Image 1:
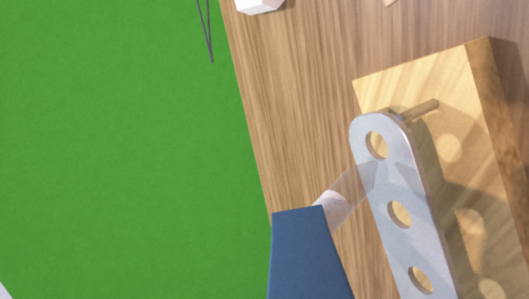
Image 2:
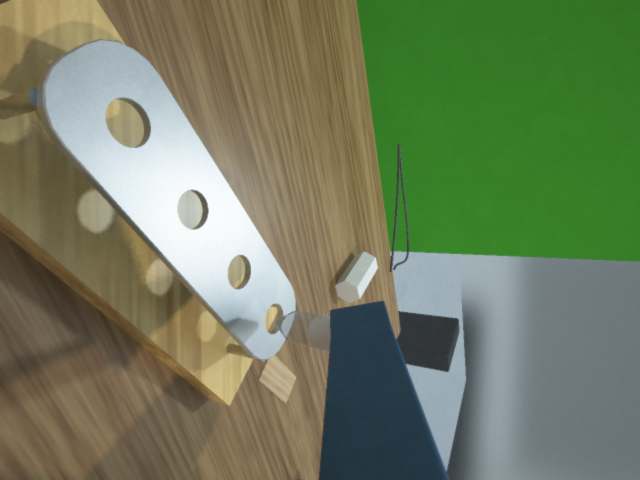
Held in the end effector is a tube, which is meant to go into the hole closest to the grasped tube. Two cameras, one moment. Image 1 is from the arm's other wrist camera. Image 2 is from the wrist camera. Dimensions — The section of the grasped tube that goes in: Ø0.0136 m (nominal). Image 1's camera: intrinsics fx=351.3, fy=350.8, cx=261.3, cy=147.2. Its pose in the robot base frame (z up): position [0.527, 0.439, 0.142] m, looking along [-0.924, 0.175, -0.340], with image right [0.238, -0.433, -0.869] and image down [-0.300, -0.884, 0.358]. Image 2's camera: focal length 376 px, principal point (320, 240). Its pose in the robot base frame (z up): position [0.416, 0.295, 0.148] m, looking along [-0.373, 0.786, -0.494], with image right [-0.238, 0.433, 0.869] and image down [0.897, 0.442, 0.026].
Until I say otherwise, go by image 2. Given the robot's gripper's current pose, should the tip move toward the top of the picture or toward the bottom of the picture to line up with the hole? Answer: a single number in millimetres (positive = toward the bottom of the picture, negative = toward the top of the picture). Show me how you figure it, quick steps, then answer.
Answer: Tip at (277, 323), hole at (274, 318)
Gap along the axis ≈ 7.2 mm
Pushed straight in, it lands at (265, 321)
Its miss has a component of 3.7 px toward the bottom of the picture
Scale that way ≈ 2.16 px/mm
Offset = 3.7 / 2.16 = 1.7 mm
So: -1.7
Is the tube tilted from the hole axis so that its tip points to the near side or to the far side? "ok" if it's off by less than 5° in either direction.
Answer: Far side
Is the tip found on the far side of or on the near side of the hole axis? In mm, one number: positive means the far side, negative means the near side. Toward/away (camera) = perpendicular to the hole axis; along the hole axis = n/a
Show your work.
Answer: Image 2: tip at (277, 323), hole at (274, 318)
Image 1: tip at (374, 162), hole at (376, 145)
Let g be the gap along the axis, d the offset away from image 2's camera, and s the offset downward in image 2
s ≈ 1.7 mm
In image 2 it looks 1.8 mm out along the axis: 0.82 g + 0.58 d = 1.8
In image 1 it looks 6.5 mm across the axis (down is positive): -0.97 d - 0.23 s = 6.5
Solving: g = 7.2 mm, d = -7.1 mm
So: -7.1
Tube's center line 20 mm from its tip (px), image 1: (349, 190)
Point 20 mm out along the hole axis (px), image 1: (342, 161)
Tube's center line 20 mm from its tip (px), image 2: (306, 329)
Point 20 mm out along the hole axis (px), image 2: (309, 324)
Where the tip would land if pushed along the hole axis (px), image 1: (387, 156)
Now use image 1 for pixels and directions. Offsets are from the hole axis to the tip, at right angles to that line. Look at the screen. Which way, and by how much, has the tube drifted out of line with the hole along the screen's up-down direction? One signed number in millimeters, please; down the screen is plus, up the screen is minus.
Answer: +6.6 mm
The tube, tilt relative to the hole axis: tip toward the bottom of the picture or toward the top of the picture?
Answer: Up
